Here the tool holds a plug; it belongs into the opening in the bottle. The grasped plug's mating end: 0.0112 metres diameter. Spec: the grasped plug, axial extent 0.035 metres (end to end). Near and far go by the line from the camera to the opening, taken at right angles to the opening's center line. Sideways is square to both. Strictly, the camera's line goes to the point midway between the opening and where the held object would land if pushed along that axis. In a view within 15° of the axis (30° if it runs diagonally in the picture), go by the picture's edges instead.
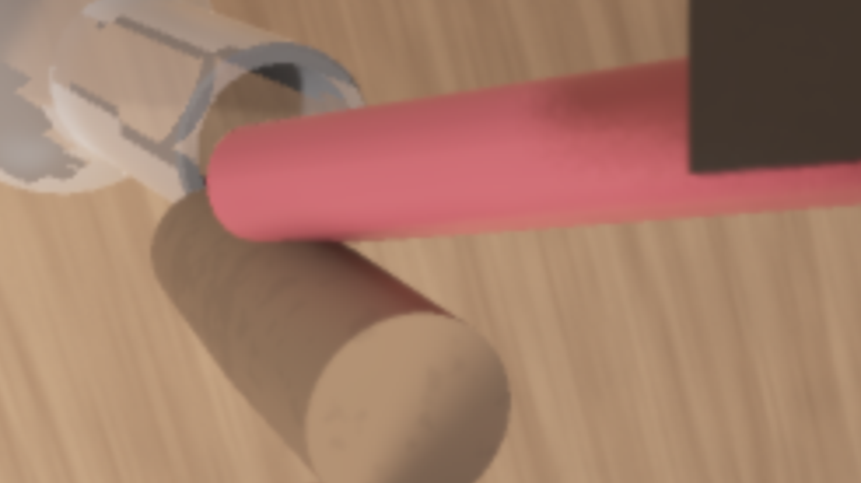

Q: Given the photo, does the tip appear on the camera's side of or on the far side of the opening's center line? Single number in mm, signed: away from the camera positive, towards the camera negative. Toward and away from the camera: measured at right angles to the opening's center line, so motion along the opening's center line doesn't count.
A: -0.5

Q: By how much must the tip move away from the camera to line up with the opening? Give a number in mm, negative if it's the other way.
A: 0.5

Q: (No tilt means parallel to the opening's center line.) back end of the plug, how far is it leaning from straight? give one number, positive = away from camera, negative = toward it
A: +2°

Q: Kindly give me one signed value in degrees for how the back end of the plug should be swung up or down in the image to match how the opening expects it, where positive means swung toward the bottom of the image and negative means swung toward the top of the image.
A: -3°

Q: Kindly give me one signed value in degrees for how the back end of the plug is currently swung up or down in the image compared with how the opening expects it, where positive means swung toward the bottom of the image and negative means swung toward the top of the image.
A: +3°

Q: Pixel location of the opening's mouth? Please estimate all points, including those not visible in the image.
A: [277, 146]

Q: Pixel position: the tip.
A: [212, 248]

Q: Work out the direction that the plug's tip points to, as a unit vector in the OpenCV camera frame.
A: [-0.21, -0.31, 0.93]

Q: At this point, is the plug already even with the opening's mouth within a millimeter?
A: Yes

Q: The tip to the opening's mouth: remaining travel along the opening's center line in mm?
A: 0.4 mm

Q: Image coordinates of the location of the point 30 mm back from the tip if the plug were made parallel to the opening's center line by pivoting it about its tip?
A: [375, 358]

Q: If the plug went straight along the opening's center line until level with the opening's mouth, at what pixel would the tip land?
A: [210, 247]

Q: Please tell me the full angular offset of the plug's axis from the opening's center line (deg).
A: 3 degrees
